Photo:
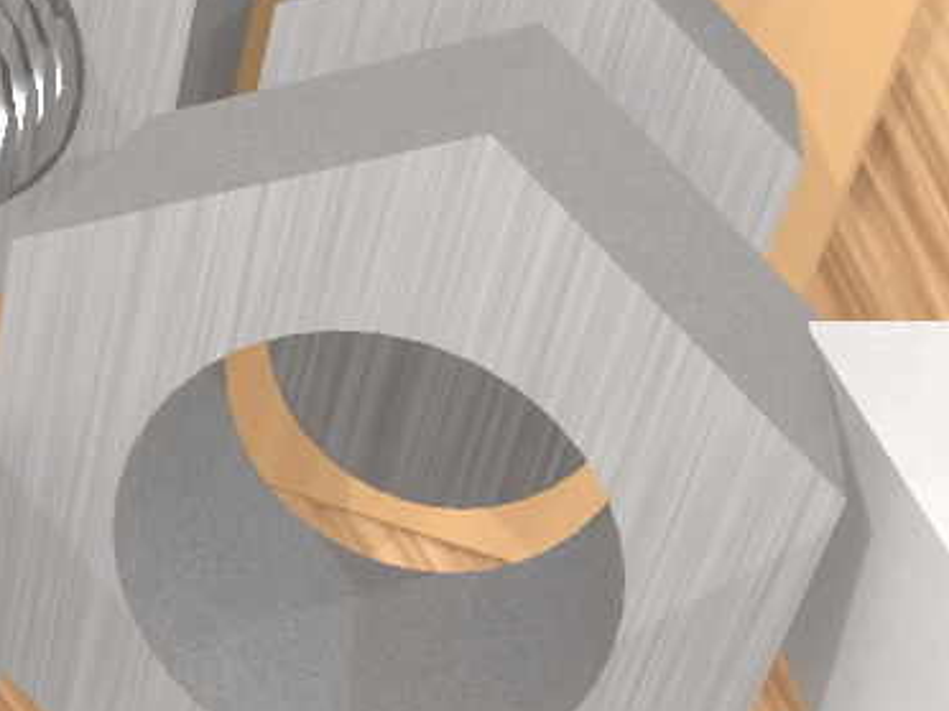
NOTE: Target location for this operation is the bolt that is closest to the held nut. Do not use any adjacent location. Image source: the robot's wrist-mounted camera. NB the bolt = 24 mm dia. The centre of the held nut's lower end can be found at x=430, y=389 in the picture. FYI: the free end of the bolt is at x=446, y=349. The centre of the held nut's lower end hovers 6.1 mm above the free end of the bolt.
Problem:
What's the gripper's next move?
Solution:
It's lined up and straight, so guide it straight on.
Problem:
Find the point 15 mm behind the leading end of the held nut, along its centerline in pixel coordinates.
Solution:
x=382, y=515
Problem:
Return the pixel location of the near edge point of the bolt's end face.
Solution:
x=506, y=191
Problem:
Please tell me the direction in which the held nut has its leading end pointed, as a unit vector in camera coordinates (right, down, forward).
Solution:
[0.21, -0.43, 0.88]
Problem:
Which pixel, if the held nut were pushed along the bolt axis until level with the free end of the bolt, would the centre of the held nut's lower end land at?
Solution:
x=446, y=347
